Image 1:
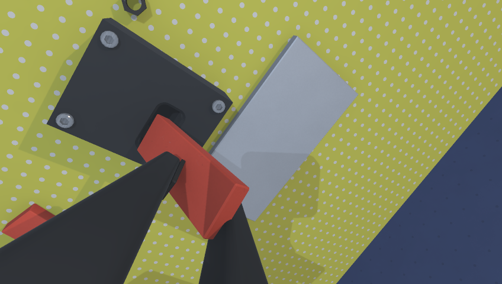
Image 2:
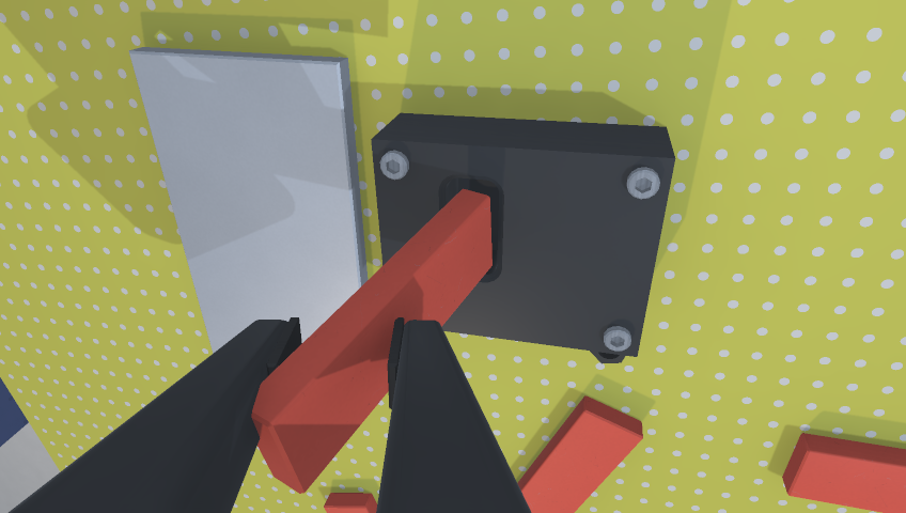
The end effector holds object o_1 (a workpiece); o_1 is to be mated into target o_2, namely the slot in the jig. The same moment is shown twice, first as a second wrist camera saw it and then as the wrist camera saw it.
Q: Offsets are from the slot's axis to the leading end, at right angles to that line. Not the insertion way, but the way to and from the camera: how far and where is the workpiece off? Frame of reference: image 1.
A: 1.2 mm too far from the camera
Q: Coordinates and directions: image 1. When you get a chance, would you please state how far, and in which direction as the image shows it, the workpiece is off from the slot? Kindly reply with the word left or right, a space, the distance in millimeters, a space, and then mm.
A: left 3.2 mm
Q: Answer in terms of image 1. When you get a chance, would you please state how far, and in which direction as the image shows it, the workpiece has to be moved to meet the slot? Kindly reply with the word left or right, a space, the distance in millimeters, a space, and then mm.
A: right 3.2 mm
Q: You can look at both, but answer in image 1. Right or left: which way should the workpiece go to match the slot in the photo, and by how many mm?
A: Right, 3.2 mm
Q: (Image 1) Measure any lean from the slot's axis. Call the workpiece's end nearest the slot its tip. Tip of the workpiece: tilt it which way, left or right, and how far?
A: 21° to the right
